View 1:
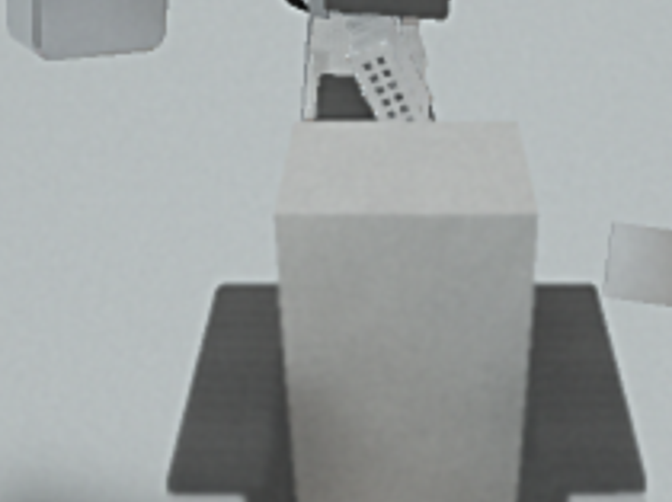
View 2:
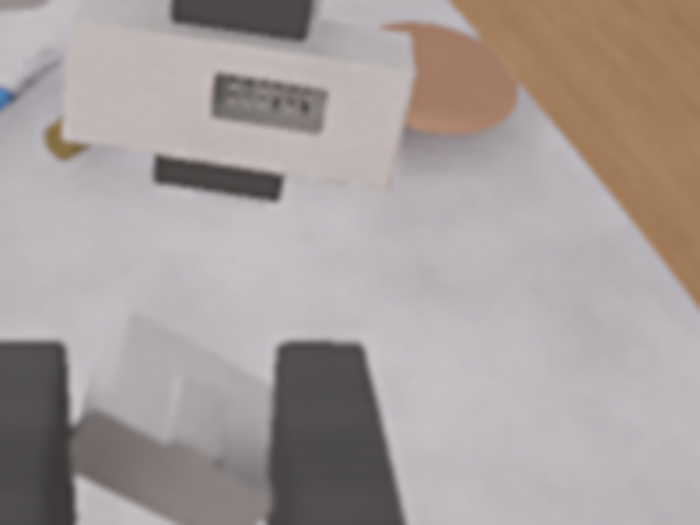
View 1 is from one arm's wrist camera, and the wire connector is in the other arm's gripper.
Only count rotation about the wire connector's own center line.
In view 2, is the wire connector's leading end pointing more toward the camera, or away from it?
away
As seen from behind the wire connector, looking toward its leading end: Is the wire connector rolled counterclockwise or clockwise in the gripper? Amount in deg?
clockwise, 30°
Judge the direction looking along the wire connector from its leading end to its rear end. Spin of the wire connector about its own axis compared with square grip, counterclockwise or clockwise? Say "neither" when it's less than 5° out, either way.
counterclockwise
